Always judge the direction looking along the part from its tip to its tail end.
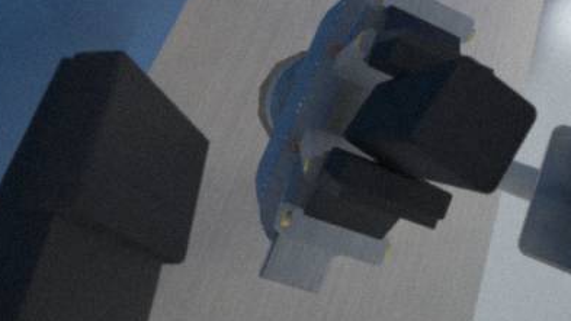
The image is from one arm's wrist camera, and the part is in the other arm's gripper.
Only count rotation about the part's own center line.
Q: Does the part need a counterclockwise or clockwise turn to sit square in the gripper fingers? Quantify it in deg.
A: counterclockwise, 13°
